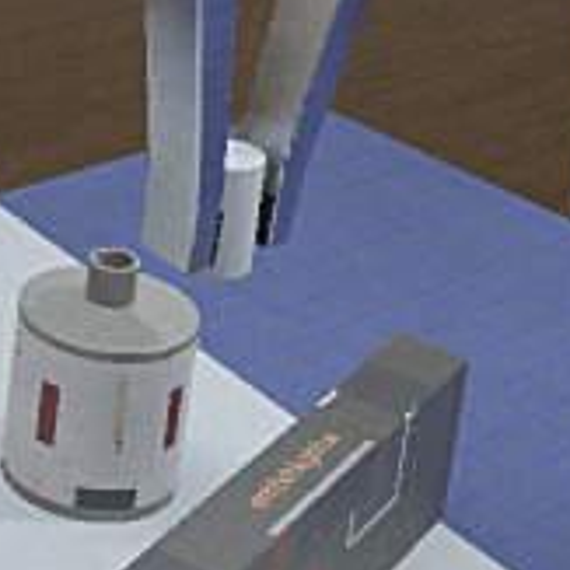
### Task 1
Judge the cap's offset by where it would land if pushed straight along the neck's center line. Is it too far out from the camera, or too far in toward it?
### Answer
Too far in toward the camera, 18 mm.
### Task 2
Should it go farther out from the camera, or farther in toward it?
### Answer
Farther out from the camera, 18 mm.
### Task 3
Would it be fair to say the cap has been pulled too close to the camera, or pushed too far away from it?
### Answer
pulled
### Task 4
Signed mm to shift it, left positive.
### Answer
27 mm
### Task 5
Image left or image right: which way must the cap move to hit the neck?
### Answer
Image left
